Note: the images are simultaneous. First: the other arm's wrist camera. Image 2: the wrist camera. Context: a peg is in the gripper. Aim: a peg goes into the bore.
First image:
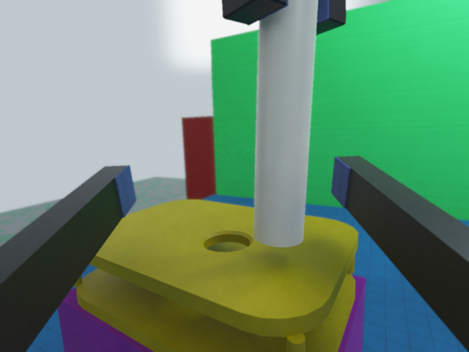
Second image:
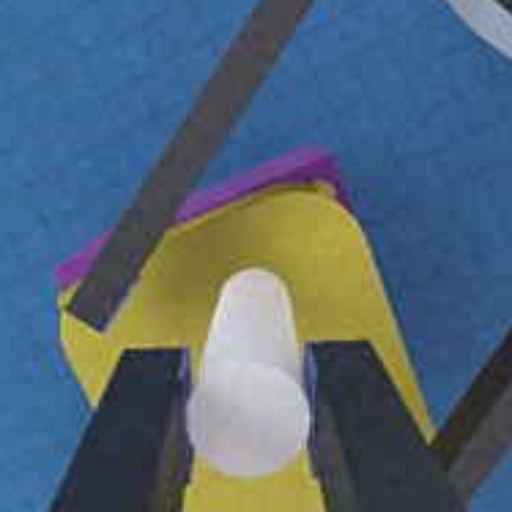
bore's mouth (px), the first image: (226, 240)
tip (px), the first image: (278, 236)
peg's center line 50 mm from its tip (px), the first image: (283, 103)
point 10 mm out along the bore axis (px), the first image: (226, 219)
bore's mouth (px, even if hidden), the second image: (273, 387)
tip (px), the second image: (254, 303)
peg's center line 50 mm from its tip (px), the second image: (251, 352)
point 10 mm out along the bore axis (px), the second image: (274, 399)
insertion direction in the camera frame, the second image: [-0.01, -0.34, 0.94]
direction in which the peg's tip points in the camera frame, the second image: [0.01, -0.31, 0.95]
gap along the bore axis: 9 mm
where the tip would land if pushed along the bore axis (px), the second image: (254, 295)
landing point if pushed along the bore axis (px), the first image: (278, 258)
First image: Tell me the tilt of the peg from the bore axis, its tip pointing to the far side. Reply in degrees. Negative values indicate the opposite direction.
0.9
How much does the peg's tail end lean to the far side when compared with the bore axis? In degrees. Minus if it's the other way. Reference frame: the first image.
-0.9
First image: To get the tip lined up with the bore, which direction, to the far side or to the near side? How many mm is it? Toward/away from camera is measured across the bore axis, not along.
far side, 18 mm
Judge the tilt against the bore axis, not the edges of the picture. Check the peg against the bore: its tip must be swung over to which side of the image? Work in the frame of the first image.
Right
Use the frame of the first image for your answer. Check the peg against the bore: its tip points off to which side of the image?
Left
